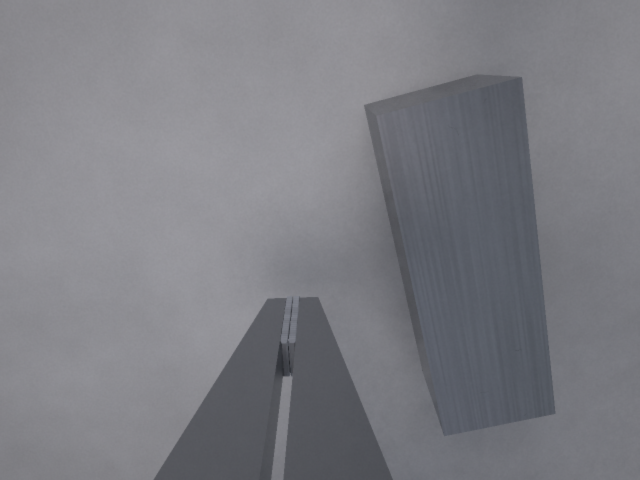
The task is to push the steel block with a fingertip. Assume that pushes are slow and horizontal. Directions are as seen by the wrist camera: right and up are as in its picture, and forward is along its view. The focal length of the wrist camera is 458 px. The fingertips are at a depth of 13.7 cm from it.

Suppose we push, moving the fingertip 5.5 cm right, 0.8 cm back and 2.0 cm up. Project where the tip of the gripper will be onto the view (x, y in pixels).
(487, 244)

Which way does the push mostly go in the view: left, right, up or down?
right

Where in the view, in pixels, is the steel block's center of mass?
(460, 260)

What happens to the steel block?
It slides, and turns clockwise by about 20° (seen from above).

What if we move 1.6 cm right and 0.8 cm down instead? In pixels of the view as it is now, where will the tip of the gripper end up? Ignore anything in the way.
(348, 337)
